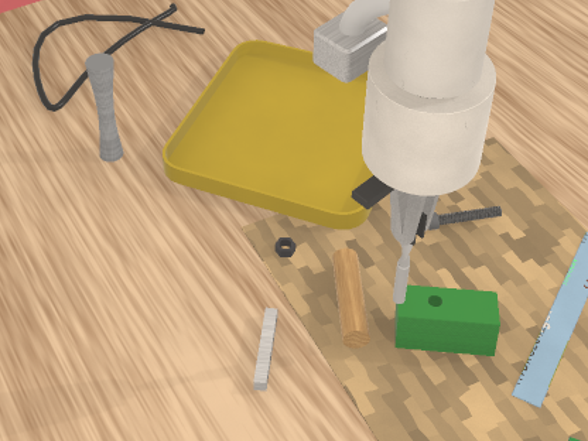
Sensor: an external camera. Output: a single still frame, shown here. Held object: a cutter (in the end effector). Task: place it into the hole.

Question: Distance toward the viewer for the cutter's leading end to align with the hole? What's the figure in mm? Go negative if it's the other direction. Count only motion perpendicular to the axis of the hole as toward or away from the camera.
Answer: -14.7
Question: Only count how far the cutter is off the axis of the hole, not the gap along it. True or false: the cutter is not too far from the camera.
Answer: True
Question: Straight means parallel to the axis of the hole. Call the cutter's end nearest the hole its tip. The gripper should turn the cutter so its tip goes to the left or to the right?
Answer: So the tip goes to the right.
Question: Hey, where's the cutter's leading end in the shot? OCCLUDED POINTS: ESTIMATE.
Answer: (398, 299)
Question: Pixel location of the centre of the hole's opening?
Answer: (435, 300)
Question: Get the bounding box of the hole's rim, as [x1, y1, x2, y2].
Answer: [427, 295, 442, 306]
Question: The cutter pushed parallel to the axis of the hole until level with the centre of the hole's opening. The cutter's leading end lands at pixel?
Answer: (397, 313)
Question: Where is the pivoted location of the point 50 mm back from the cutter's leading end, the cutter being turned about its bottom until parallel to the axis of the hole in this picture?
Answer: (404, 243)
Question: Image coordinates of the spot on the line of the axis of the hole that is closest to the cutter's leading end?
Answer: (436, 287)
